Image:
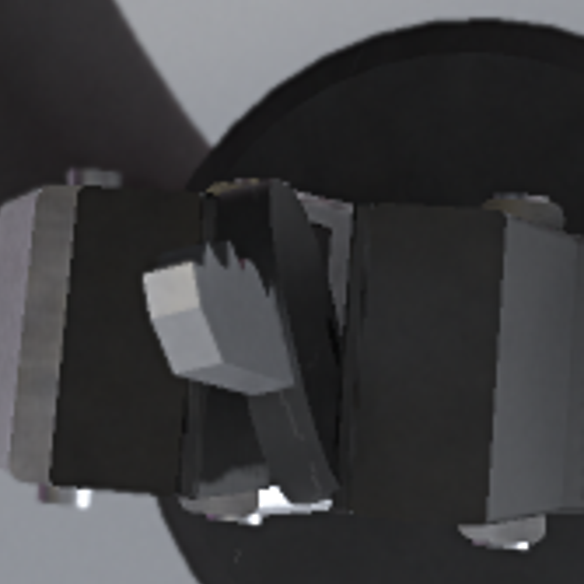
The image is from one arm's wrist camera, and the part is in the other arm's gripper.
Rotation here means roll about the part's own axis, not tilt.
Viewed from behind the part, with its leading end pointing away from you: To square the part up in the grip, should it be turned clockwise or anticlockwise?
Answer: anticlockwise
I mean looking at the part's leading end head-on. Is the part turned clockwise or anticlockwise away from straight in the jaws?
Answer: anticlockwise
